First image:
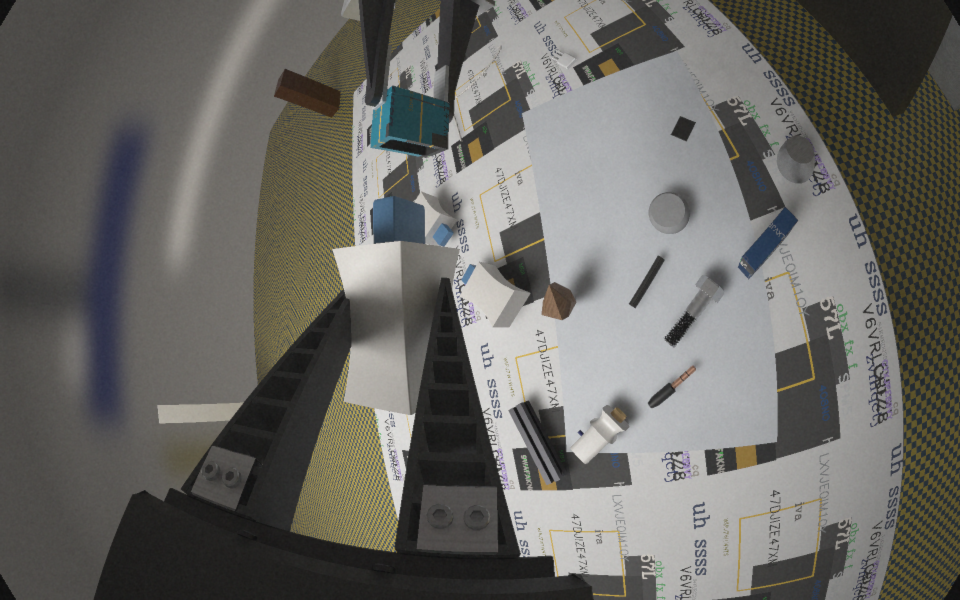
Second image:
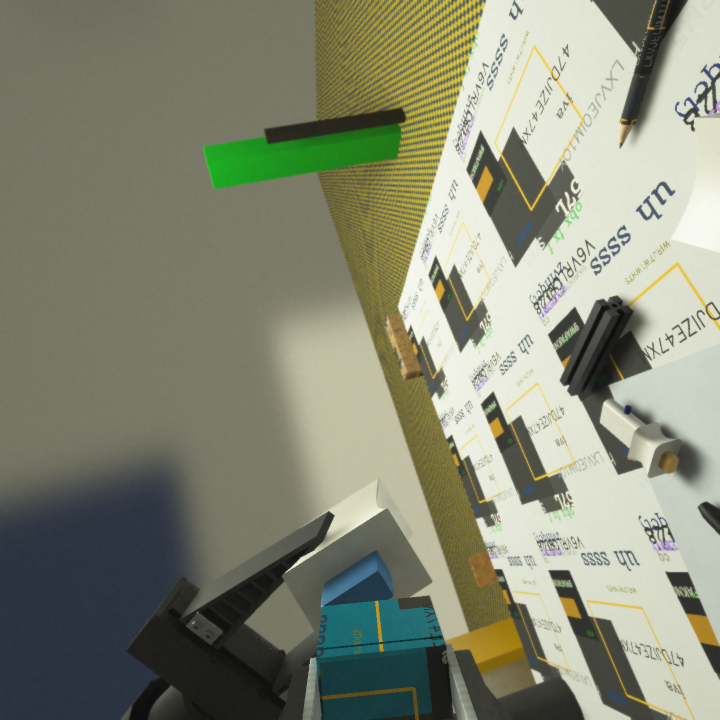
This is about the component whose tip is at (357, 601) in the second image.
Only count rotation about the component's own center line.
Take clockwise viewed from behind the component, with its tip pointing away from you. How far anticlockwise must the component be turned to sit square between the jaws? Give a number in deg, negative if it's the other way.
-21
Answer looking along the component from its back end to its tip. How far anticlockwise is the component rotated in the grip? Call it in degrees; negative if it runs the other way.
21
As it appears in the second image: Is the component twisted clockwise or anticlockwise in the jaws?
clockwise
